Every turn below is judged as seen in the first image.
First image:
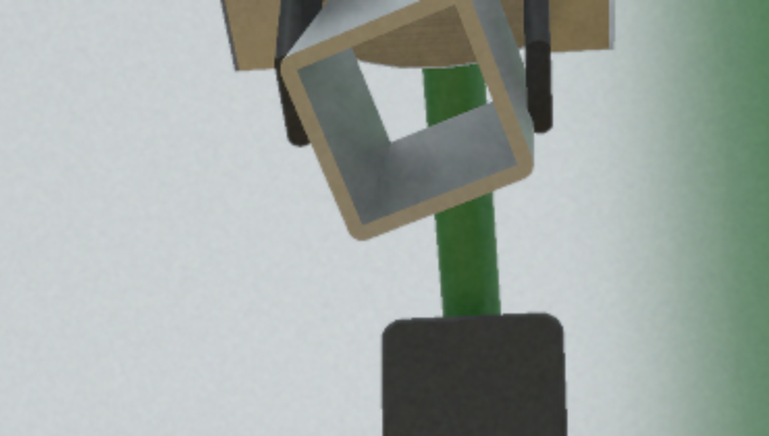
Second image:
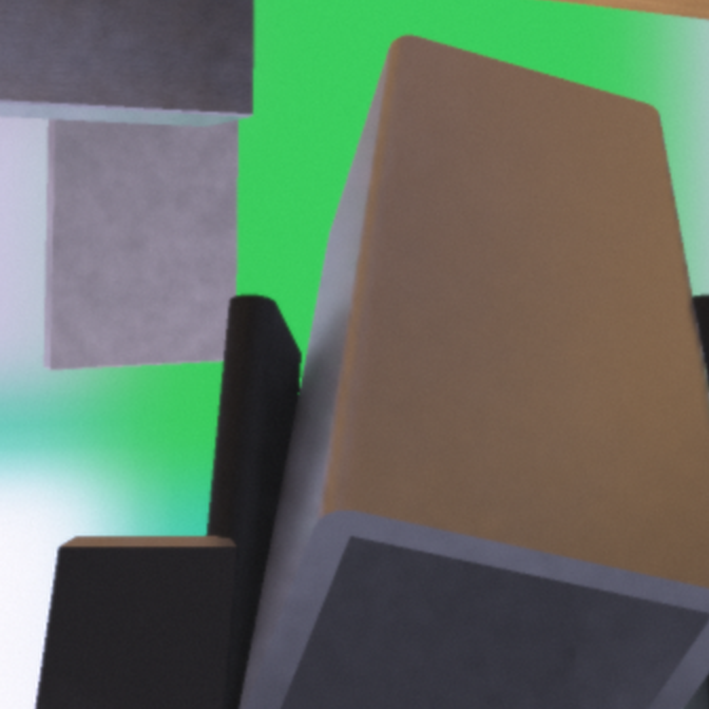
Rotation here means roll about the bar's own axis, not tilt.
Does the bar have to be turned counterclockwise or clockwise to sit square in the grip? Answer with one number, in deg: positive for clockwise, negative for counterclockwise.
19

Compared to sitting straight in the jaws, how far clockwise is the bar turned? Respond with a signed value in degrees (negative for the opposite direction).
-19
